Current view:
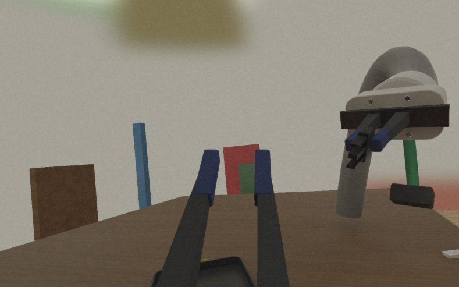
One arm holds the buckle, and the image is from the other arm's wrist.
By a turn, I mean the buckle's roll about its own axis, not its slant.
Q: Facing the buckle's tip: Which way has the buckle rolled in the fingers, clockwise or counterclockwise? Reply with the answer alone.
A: Clockwise
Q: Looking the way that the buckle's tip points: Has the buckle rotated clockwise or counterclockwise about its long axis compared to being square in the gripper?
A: Counterclockwise
